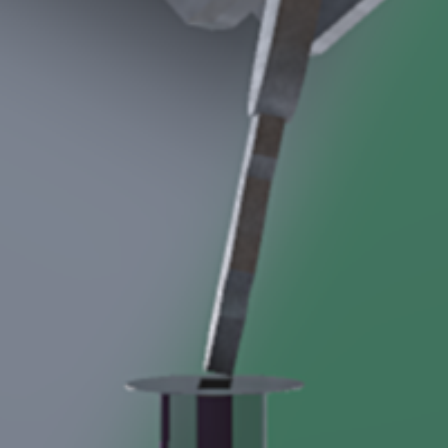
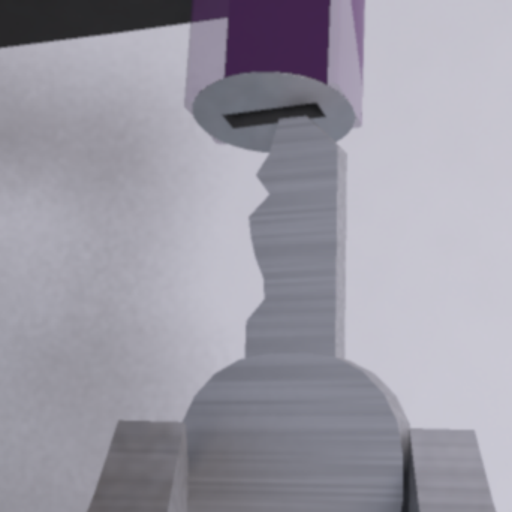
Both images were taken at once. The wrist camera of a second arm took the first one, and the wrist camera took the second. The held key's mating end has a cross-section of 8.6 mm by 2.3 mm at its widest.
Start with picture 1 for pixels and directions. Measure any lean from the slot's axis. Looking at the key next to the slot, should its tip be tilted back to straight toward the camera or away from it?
Its tip should be tilted back toward the camera.
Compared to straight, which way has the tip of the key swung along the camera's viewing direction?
Away from the camera
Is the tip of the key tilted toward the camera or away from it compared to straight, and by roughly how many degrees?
Away from the camera, 2.9°
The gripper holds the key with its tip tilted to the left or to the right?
The tip is tilted to the left.
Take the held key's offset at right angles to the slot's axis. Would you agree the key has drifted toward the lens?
No
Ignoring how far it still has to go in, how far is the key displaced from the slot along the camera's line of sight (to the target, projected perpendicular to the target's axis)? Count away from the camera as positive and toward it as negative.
+2.2 mm
